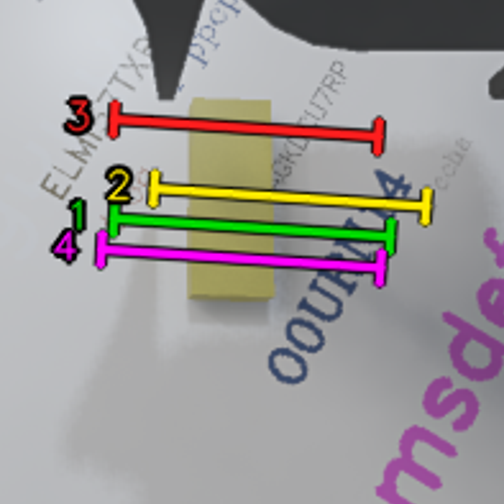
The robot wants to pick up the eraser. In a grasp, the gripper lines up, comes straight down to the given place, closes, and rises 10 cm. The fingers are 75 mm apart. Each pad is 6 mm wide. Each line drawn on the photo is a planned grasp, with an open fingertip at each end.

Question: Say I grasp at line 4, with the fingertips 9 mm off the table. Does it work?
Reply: Yes
